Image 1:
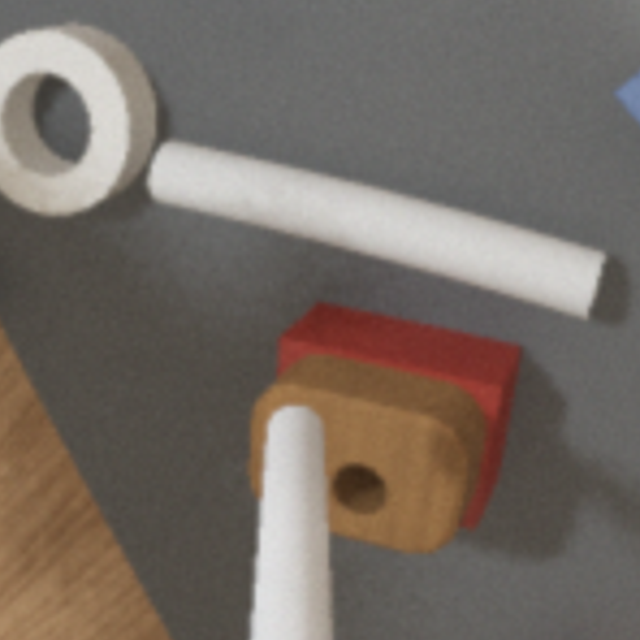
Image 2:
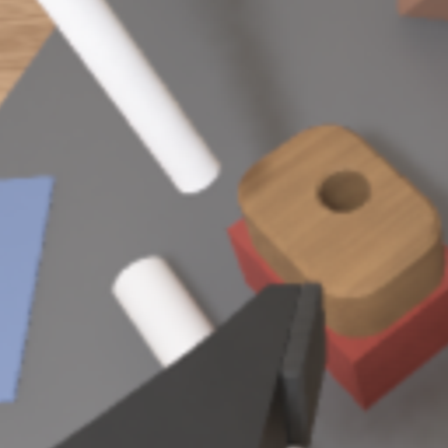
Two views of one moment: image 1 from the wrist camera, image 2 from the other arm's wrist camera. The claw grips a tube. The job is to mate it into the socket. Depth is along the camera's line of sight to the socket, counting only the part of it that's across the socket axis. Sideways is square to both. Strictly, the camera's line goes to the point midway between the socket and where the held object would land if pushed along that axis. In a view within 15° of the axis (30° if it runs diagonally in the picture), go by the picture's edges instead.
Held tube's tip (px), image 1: (295, 431)
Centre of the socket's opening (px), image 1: (359, 492)
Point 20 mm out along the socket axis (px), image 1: (329, 536)
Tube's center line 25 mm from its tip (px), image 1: (294, 489)
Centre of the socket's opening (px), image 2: (344, 188)
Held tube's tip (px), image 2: (198, 175)
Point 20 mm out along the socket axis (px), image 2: (333, 139)
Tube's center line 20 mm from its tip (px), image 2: (149, 107)
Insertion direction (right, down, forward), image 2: [0.03, 0.60, 0.80]
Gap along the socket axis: 40 mm
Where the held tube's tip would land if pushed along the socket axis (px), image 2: (236, 275)
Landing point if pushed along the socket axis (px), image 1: (364, 350)
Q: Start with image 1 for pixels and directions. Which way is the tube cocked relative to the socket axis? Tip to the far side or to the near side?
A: Far side
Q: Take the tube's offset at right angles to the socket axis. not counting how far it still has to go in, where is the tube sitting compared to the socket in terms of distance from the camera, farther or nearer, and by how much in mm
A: nearer, 30 mm
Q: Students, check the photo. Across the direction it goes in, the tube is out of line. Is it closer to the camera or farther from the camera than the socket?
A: Closer
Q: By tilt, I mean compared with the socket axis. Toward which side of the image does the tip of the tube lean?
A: Left
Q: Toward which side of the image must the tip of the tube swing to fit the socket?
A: Right
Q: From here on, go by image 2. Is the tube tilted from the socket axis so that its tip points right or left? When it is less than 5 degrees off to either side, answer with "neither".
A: Right
